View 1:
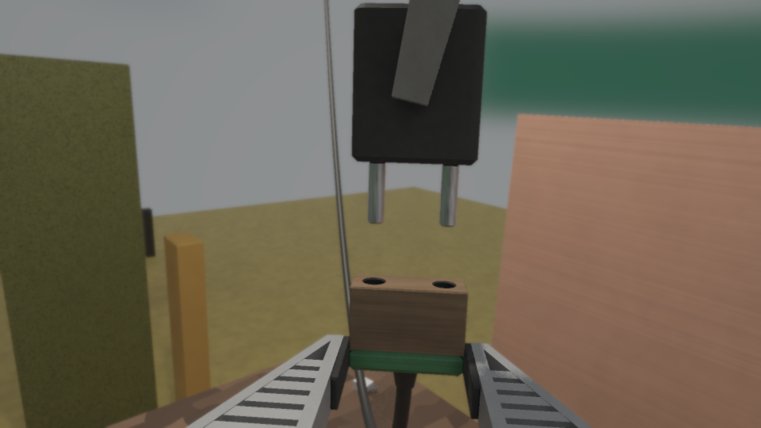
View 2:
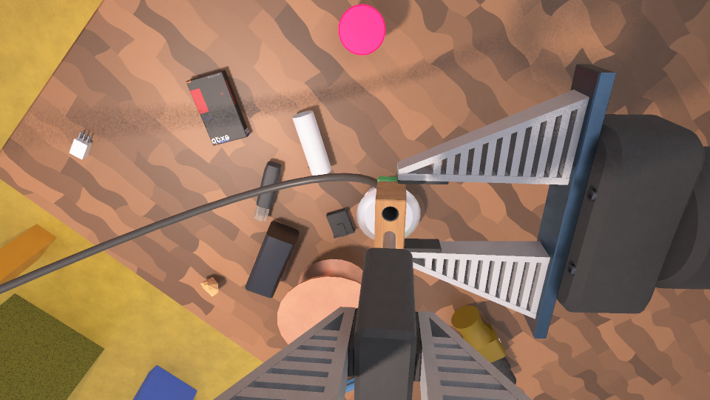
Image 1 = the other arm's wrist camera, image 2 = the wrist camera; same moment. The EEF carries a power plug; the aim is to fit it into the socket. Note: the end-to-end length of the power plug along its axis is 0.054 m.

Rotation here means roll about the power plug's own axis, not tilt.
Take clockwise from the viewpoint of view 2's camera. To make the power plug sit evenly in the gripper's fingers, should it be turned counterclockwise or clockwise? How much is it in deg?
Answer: 0 degrees
